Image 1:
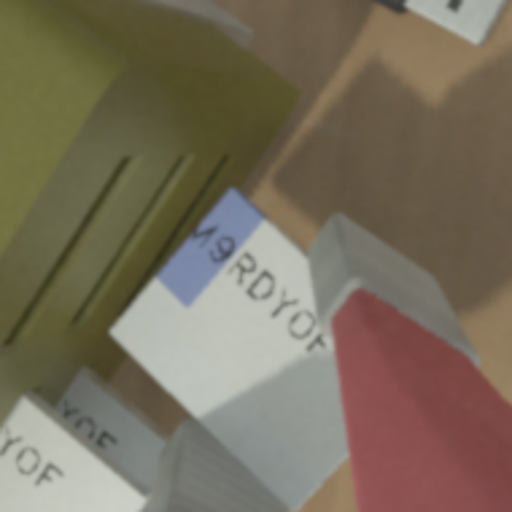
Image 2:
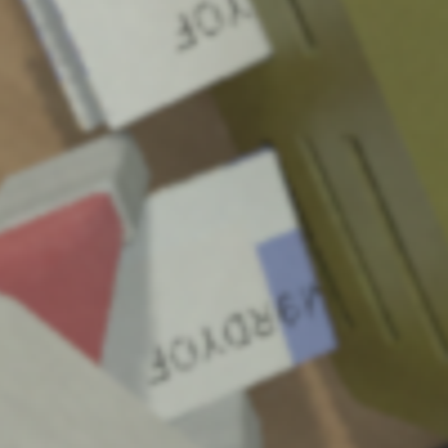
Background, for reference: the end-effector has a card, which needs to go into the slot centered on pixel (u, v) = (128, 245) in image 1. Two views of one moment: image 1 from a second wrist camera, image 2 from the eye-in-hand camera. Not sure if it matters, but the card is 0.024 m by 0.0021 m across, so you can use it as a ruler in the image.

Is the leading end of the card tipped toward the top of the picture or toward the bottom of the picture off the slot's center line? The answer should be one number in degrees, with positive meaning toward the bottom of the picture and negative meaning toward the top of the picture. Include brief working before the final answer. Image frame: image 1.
Leading end at (171, 260)
20 mm back along its center line: (288, 372)
If it were straight, that would be at (298, 360)
The difference has a component of 14.6 px toward the bottom of the picture
At about 8.39 px/mm, that's 14.6 / 8.39 = 1.7 mm
Its back end leans asin(1.7 / 20) = 5° that way, so its leading end points toward the top of the picture
So: -5
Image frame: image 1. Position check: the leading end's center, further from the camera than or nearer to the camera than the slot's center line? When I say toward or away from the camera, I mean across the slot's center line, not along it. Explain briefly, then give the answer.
Image 1: leading end at (171, 260), slot at (128, 245)
Image 2: leading end at (301, 248), slot at (349, 242)
Let g be the gap along the axis, d the offset away from image 1's camera, and s the offset downward in image 1
s ≈ -1.9 mm
In image 1 it looks 5.1 mm out along the axis: 0.95 g + 0.31 d = 5.1
In image 2 it looks -2.0 mm across the axis (down is positive): -0.56 d - 0.83 s = -2.0
Solving: g = 3.3 mm, d = 6.4 mm
So: further
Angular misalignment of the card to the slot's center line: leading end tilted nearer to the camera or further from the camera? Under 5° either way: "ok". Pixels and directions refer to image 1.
ok
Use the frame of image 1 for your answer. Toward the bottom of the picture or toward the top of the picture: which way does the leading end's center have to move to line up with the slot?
down
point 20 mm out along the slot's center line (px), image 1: (260, 351)
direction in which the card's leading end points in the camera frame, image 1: [-0.73, -0.67, 0.11]
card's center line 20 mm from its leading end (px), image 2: (144, 313)
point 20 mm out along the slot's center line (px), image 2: (194, 325)
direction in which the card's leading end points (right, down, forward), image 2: [0.89, -0.33, 0.31]
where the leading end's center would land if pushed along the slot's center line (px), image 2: (325, 235)
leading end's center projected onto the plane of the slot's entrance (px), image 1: (151, 244)
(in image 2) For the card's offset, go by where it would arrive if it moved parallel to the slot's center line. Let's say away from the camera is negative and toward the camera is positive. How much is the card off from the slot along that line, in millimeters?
-6.4 mm
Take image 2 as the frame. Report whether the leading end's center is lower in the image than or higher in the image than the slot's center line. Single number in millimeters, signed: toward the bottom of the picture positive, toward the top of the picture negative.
-2.0
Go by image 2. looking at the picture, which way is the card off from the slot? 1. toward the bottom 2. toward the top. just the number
2
